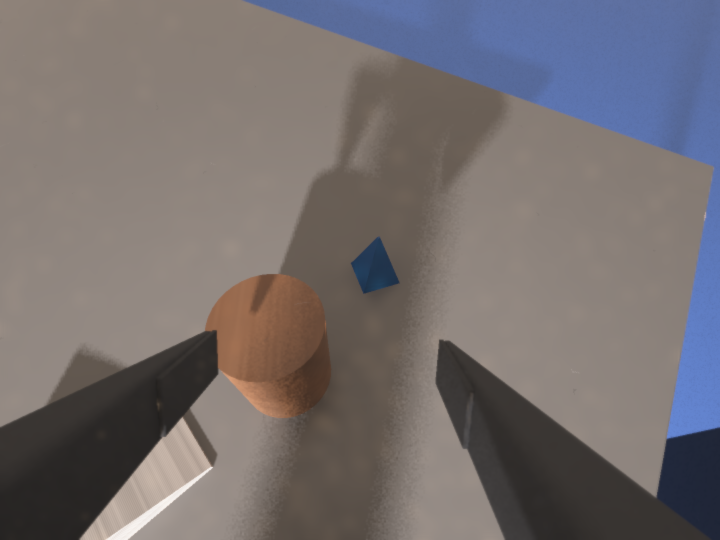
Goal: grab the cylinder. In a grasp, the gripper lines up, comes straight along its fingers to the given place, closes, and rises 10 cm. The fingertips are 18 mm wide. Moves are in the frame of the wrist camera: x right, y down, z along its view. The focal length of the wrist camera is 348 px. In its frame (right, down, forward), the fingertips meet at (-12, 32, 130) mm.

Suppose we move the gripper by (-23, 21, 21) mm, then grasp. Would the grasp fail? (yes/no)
yes

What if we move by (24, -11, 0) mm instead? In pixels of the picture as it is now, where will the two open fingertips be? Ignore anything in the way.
(282, 323) and (501, 332)

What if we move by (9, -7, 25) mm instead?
(261, 323) and (444, 330)

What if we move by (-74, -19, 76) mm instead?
(144, 289) and (283, 295)

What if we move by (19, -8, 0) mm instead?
(268, 330) and (486, 339)
